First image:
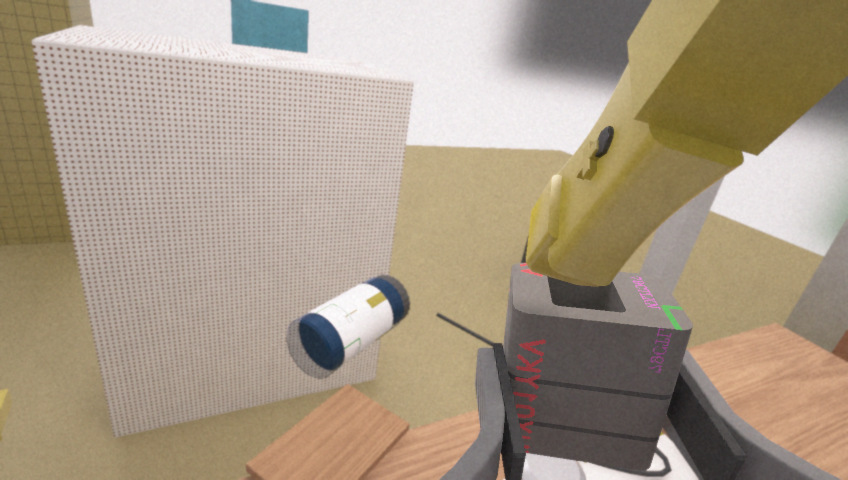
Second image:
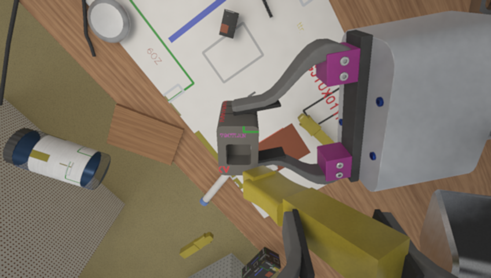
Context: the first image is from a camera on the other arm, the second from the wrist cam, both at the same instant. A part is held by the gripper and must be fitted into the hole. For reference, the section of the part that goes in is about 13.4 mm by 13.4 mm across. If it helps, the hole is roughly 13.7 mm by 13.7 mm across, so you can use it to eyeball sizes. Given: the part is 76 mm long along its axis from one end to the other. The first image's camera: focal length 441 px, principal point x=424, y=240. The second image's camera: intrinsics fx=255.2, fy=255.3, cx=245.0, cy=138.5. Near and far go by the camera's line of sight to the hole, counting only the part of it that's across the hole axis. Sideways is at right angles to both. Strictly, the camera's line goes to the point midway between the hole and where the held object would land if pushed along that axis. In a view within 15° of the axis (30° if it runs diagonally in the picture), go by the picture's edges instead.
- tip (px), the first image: x=556, y=255
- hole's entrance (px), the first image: x=583, y=291
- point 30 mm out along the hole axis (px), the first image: x=611, y=143
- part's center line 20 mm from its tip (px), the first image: x=613, y=185
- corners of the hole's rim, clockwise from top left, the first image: x=546, y=273, x=611, y=279, x=627, y=313, x=552, y=305
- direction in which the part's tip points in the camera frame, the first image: [-0.17, 0.55, 0.82]
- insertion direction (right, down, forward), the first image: [-0.02, 0.92, 0.38]
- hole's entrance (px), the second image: x=238, y=154
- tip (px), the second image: x=251, y=177
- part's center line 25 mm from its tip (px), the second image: x=280, y=196
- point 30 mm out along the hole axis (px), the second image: x=237, y=192
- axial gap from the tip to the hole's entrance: 10.3 mm
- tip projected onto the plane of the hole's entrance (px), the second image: x=250, y=165
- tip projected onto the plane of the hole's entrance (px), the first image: x=549, y=304
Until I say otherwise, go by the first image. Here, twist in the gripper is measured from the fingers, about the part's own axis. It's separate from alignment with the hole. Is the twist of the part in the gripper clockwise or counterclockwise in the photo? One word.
counterclockwise
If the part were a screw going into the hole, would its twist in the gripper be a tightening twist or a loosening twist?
It would be a loosening twist of 4.7 degrees.
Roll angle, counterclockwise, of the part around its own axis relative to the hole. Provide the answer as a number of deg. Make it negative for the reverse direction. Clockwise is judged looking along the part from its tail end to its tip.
0.0
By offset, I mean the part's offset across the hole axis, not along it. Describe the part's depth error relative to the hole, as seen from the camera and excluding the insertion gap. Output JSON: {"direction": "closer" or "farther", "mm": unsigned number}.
{"direction": "closer", "mm": 8.1}
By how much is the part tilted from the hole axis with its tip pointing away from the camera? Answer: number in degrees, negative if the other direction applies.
28.9
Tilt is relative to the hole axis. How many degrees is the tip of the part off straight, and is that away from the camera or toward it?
28.9°, away from the camera
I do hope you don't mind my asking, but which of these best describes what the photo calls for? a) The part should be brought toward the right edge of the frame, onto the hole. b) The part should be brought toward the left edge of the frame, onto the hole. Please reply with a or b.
a
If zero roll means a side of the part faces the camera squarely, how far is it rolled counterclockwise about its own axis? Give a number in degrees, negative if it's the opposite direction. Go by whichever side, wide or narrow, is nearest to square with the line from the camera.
26.9
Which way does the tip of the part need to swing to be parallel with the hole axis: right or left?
right
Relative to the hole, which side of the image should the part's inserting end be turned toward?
Right
